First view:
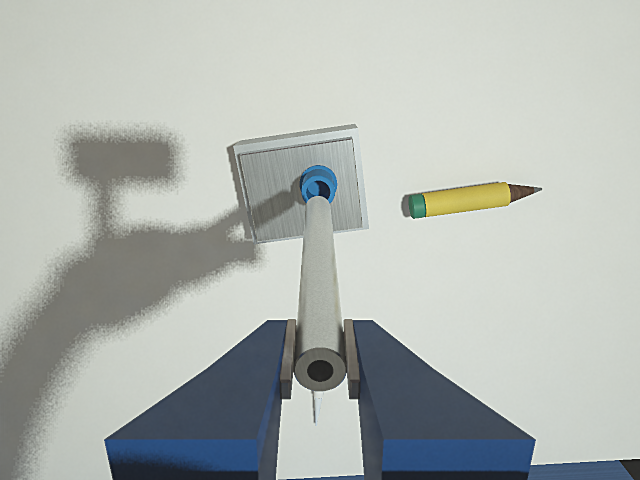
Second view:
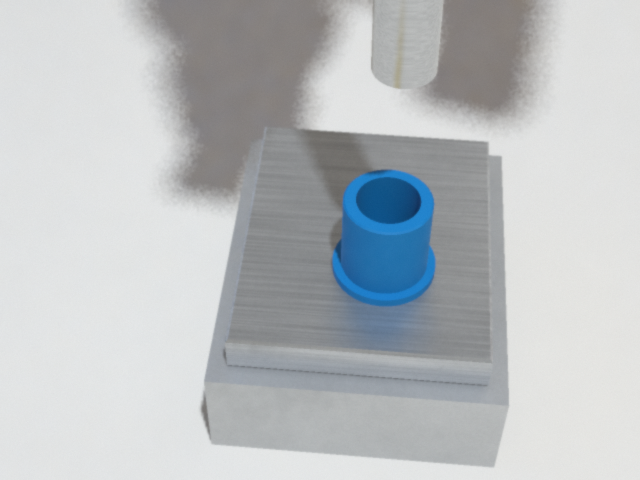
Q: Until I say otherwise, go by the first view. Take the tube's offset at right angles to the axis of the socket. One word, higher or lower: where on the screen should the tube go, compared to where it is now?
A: lower
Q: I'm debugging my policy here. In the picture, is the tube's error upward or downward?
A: Upward
